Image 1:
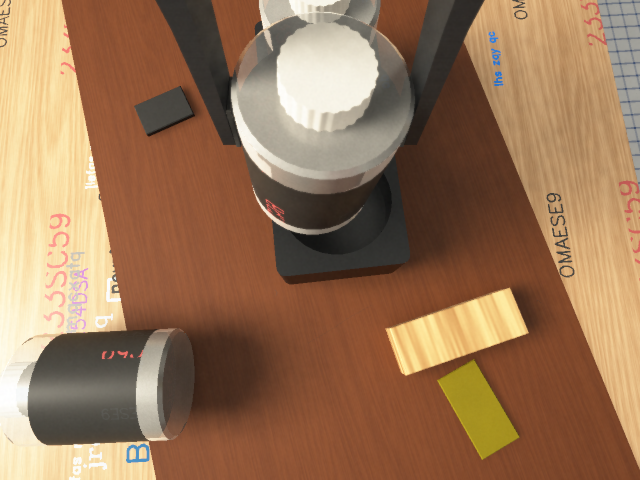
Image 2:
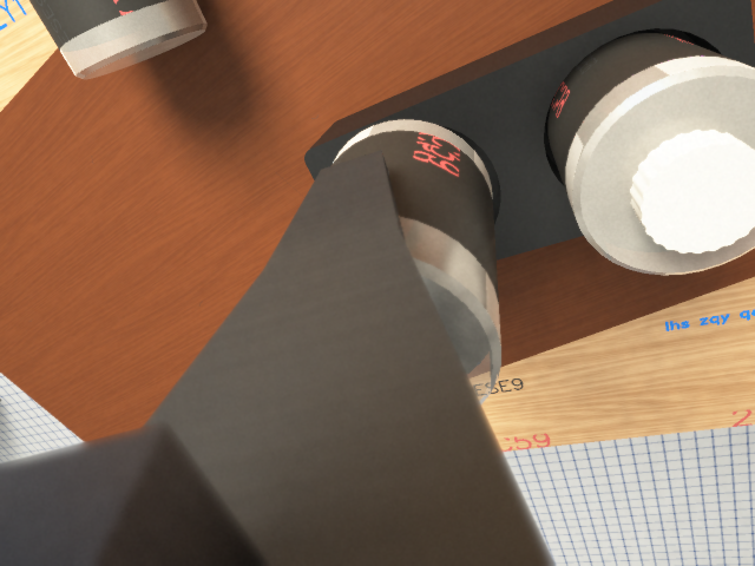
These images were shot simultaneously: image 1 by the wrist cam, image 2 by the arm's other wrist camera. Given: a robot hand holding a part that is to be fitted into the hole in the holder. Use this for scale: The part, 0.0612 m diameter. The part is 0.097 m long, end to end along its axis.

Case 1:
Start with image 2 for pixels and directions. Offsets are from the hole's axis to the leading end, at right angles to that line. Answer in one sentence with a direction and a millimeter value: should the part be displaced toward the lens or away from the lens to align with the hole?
It should be displaced 12.7 mm away from the lens.
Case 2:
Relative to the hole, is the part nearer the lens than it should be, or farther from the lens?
Nearer
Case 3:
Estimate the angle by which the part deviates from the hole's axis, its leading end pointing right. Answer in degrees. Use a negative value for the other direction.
-2
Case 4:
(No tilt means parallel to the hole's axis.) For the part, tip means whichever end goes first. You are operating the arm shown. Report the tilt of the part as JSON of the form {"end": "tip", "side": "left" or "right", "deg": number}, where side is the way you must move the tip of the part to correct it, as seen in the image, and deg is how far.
{"end": "tip", "side": "right", "deg": 2}
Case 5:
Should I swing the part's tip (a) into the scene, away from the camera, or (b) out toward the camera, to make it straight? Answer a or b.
a
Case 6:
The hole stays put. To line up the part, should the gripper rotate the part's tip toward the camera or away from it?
Rotate the tip 3° away from the camera.
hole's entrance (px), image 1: [335, 199]
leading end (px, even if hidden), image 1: [311, 178]
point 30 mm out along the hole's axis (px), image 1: [338, 182]
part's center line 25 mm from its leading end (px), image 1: [314, 159]
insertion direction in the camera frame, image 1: [0.00, 0.20, 0.98]
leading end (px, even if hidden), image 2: [408, 199]
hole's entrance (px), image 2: [423, 200]
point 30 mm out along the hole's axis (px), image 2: [415, 230]
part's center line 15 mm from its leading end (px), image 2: [403, 219]
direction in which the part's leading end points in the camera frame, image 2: [0.16, -0.59, 0.79]
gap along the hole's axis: 32.5 mm
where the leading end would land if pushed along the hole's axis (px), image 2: [417, 169]
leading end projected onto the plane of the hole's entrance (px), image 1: [312, 197]
